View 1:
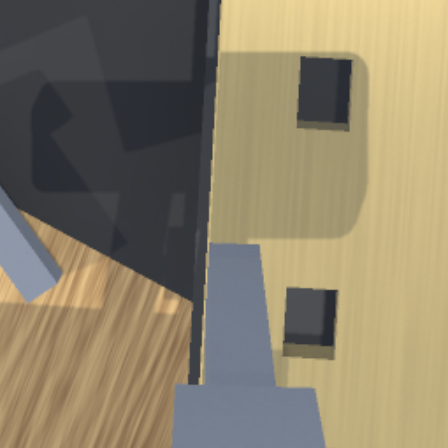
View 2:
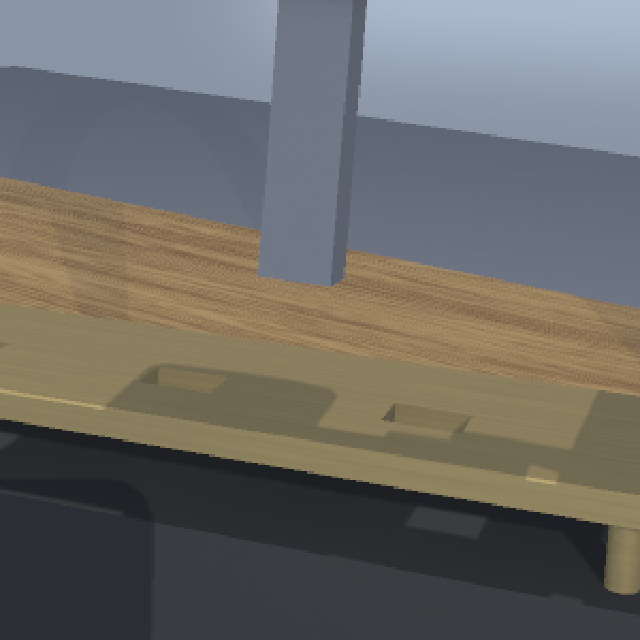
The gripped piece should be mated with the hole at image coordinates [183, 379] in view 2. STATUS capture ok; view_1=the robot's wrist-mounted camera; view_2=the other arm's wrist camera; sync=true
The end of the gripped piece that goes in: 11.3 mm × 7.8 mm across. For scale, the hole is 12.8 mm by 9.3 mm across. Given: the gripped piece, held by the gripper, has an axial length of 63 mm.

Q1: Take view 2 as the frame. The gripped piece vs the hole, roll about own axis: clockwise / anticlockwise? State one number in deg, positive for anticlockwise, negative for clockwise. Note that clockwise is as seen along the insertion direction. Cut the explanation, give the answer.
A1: 0

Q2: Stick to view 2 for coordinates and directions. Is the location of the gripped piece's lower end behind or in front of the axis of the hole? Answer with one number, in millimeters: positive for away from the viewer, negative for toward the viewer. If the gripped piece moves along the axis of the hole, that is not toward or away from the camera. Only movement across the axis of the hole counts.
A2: -20

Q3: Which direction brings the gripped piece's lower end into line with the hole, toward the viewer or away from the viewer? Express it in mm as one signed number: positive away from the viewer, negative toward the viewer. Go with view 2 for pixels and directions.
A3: +20

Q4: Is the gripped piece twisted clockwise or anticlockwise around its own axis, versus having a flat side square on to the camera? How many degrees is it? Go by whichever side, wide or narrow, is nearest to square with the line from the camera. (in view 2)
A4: Clockwise, 16°

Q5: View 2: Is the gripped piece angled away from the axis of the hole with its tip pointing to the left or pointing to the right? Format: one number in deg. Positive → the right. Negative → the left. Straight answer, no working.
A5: -2

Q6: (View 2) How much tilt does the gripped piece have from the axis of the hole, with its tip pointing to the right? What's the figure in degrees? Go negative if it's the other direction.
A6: -2

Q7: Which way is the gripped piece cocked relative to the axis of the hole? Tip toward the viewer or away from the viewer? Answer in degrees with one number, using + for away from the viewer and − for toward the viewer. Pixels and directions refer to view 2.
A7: -4
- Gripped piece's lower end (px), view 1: [232, 279]
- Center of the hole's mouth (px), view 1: [325, 94]
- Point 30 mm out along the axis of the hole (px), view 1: [332, 147]
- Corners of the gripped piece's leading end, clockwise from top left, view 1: [209, 242], [259, 244], [255, 315], [205, 313]
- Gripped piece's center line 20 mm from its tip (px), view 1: [235, 344]
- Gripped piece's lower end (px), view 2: [301, 277]
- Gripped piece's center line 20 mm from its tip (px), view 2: [311, 146]
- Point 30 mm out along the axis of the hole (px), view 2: [189, 204]
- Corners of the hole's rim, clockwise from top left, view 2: [137, 381], [158, 366], [228, 377], [209, 393]
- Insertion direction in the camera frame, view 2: [-0.03, 0.98, 0.20]
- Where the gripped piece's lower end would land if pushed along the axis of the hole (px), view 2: [293, 426]
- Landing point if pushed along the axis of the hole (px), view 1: [239, 220]

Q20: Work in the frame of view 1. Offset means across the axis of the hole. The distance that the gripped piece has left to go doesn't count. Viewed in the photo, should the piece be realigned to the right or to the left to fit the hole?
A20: Right
